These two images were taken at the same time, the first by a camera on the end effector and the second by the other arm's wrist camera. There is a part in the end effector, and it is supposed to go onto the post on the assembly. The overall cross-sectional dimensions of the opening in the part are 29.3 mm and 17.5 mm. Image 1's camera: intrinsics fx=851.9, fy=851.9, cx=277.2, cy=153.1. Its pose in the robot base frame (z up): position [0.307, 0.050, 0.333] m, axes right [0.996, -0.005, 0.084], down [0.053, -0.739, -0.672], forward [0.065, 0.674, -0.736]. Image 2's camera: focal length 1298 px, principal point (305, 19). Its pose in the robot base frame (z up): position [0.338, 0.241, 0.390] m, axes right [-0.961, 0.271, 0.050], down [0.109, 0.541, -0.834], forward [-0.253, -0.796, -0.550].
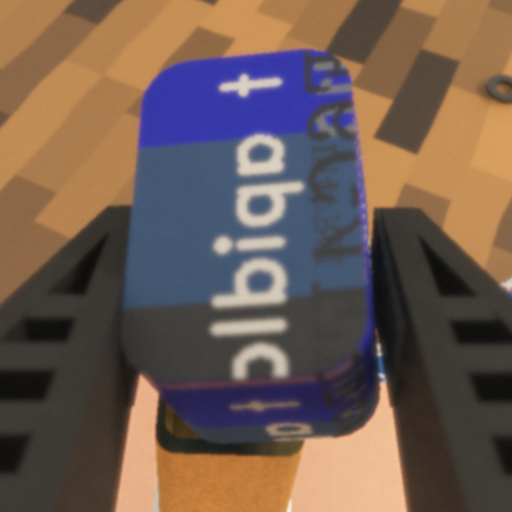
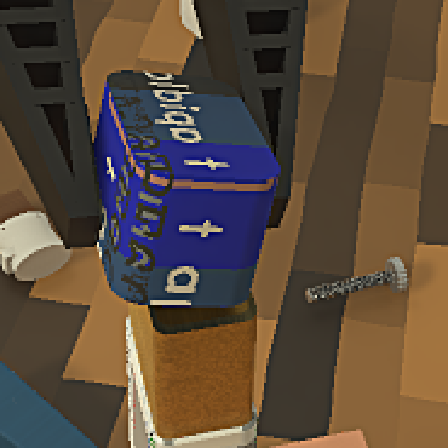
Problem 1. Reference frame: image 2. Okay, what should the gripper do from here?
Swing the part's tail end 11.3° left and 12.5° towards the camera, pivoting on its bottom. Shift the part 3.9 mm right and 2.9 mm away from the camera. Then slide it straight on.

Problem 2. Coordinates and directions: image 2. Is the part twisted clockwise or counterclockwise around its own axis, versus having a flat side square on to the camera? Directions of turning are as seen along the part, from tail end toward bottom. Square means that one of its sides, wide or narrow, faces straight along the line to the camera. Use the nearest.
counterclockwise

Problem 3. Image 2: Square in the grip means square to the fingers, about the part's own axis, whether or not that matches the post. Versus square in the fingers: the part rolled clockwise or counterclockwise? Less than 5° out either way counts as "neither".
neither
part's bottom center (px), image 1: (278, 288)
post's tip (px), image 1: (234, 335)
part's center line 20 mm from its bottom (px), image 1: (244, 199)
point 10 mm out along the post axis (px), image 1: (238, 286)
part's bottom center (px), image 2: (163, 244)
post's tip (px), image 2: (189, 262)
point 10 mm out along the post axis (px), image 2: (189, 213)
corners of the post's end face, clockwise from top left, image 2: (124, 210), (219, 196), (260, 319), (155, 337)
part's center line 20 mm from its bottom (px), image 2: (189, 123)
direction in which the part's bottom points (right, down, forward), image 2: [-0.23, 0.92, 0.33]
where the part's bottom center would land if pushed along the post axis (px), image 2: (163, 276)
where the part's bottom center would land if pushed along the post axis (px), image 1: (273, 321)

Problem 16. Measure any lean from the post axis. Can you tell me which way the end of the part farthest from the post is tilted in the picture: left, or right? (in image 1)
Left
